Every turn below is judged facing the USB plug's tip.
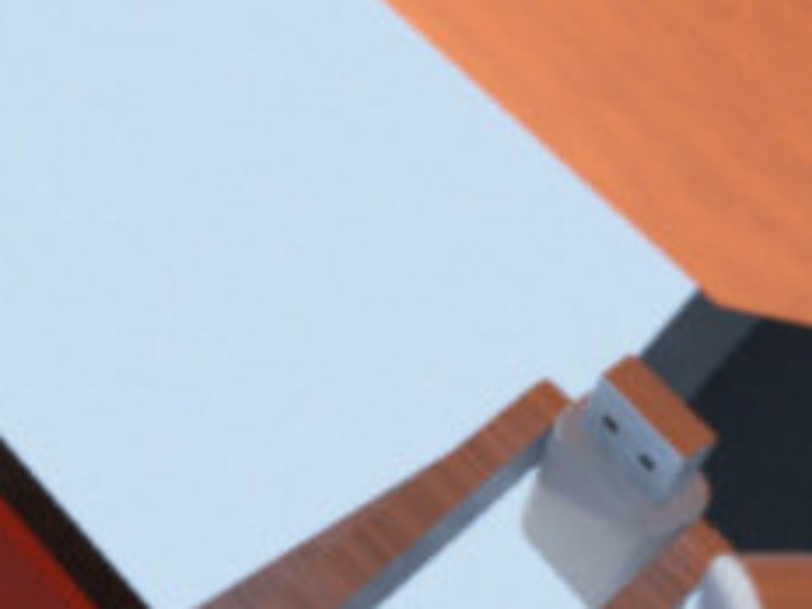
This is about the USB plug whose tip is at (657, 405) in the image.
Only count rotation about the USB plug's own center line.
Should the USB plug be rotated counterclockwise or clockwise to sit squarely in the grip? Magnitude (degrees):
4.7 deg counterclockwise
